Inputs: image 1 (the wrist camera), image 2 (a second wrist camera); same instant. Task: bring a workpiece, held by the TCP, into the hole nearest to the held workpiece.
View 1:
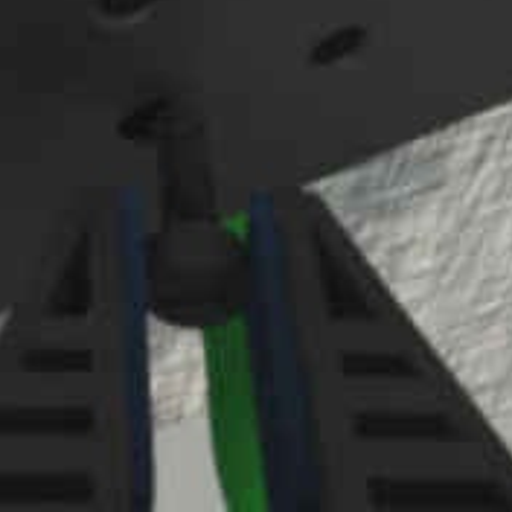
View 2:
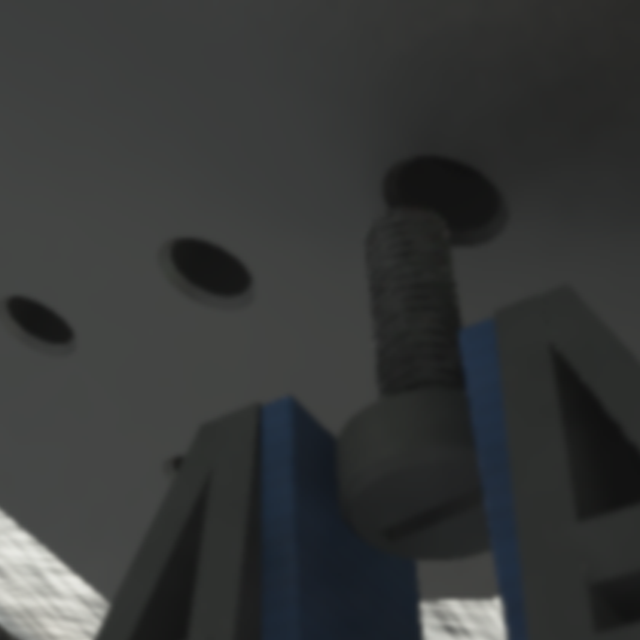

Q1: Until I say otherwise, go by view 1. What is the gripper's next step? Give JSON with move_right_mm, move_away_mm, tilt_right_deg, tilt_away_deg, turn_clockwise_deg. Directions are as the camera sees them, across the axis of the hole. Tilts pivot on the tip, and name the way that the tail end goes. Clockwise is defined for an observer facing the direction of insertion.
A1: {"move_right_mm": -3.7, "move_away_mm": 0.3, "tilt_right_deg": 16, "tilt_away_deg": 14, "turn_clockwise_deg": 0}
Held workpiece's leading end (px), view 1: (180, 118)
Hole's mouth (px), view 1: (148, 125)
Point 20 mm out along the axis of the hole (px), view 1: (221, 291)
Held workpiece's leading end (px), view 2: (405, 234)
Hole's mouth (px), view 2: (444, 202)
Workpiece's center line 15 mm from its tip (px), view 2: (427, 411)
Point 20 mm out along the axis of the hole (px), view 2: (352, 442)
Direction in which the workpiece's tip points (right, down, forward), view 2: [0.04, -0.65, 0.76]
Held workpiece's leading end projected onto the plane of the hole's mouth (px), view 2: (410, 222)
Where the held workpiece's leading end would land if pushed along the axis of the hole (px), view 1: (176, 110)
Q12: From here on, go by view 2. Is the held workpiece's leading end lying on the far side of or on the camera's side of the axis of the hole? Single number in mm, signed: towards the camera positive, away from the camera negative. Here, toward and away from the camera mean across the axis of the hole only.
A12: -3
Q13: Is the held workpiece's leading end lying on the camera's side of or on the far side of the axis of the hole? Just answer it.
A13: Far side
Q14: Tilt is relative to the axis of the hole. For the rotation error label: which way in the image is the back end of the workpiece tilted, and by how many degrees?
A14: Right, 20°
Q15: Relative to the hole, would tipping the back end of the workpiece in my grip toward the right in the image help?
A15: No
